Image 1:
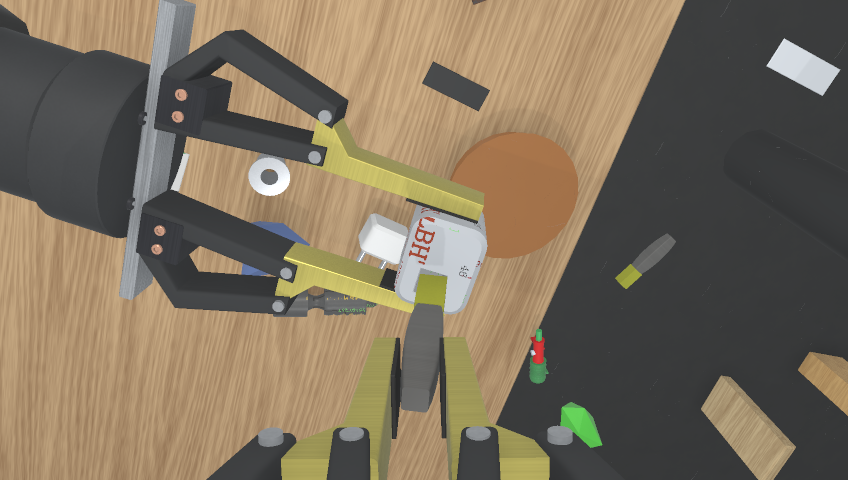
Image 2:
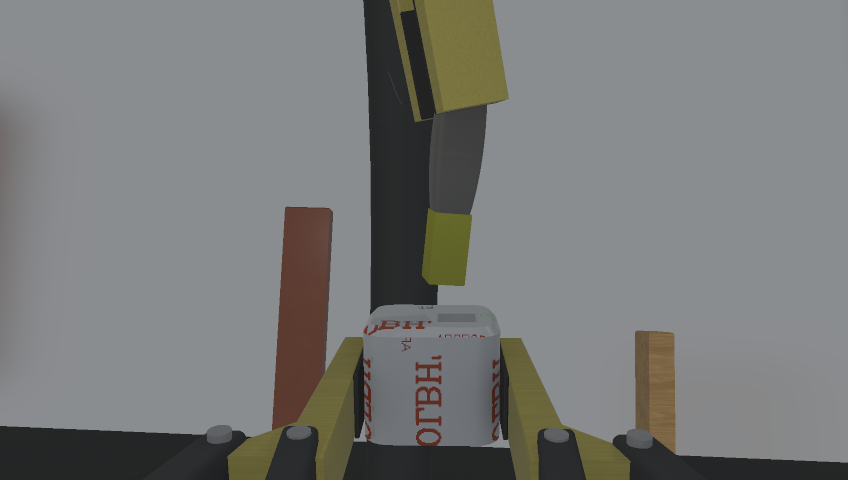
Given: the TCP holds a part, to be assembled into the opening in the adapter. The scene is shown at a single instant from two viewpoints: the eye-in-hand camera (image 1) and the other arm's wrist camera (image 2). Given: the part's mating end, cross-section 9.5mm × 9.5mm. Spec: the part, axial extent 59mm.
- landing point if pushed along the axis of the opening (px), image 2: (442, 316)
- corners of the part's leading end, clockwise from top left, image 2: (422, 276), (455, 278), (463, 286), (429, 284)
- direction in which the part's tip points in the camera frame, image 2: [-0.10, 0.99, 0.14]
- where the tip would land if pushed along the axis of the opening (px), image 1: (433, 275)

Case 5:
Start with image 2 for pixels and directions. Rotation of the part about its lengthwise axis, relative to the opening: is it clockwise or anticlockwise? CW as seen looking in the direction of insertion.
anticlockwise
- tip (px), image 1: (432, 286)
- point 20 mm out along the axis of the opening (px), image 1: (427, 309)

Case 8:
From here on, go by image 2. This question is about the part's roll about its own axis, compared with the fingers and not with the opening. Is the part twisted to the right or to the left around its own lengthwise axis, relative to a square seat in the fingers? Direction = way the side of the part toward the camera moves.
left

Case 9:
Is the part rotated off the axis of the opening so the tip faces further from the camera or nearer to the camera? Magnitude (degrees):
further, 0.5°
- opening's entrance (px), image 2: (457, 316)

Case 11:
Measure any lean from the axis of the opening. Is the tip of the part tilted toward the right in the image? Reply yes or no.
no

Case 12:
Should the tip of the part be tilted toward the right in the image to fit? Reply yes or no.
yes

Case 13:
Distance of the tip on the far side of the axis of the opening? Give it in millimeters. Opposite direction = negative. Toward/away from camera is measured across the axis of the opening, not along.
0.2
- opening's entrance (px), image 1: (430, 284)
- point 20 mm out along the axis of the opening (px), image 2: (457, 241)
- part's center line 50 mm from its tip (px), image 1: (418, 379)
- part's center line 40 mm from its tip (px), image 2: (458, 127)
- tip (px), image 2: (442, 281)
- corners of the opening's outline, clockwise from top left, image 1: (421, 268), (447, 276), (438, 299), (413, 291)
